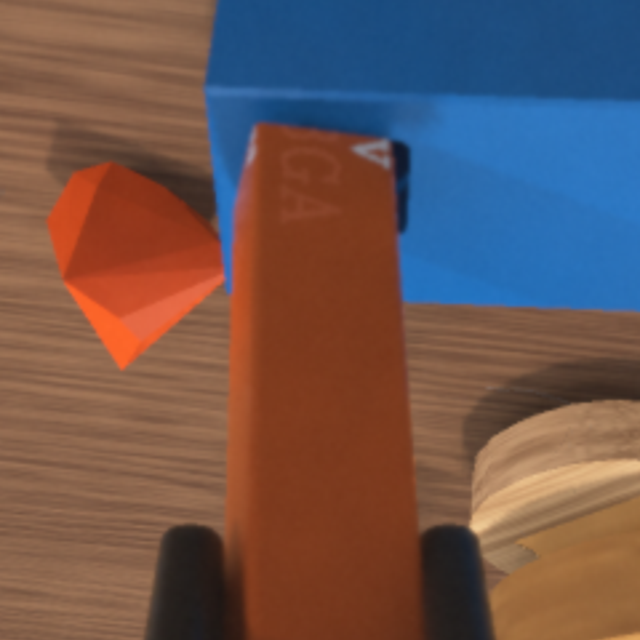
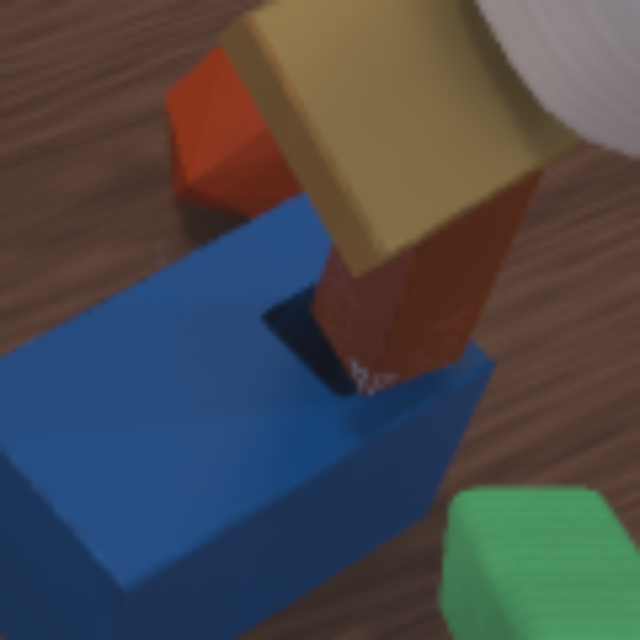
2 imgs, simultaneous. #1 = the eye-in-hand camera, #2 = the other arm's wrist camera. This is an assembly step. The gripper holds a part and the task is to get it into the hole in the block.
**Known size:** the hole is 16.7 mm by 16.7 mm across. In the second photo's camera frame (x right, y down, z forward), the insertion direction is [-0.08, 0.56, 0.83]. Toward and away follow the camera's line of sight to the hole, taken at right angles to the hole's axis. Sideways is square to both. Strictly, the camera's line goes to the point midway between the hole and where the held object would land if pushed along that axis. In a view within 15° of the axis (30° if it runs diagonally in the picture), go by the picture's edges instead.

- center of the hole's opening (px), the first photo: (335, 188)
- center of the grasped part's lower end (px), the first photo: (310, 176)
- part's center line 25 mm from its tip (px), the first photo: (314, 359)
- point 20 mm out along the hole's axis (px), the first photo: (325, 332)
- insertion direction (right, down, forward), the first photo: [0.06, -0.79, 0.61]
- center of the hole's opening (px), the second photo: (345, 331)
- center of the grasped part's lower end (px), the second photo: (385, 334)
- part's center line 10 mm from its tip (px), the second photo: (402, 289)
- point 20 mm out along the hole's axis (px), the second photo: (381, 230)
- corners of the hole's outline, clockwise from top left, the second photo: (256, 316), (349, 263), (433, 345), (340, 401)
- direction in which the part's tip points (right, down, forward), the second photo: [-0.04, 0.49, 0.87]
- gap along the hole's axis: 2.2 mm
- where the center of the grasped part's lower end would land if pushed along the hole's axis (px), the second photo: (381, 344)
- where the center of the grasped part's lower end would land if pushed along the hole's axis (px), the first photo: (311, 162)

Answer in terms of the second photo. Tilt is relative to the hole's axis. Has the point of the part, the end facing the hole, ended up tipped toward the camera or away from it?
Away from it

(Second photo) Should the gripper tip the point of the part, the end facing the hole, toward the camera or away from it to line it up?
Toward the camera

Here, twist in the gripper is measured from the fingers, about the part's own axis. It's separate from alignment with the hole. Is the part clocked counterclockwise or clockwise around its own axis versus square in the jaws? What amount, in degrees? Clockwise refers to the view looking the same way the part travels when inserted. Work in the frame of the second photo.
12° clockwise

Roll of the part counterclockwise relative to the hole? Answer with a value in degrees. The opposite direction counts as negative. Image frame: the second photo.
-13

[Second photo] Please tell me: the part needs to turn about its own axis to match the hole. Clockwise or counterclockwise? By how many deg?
13° counterclockwise

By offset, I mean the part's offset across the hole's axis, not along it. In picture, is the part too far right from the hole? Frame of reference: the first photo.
No
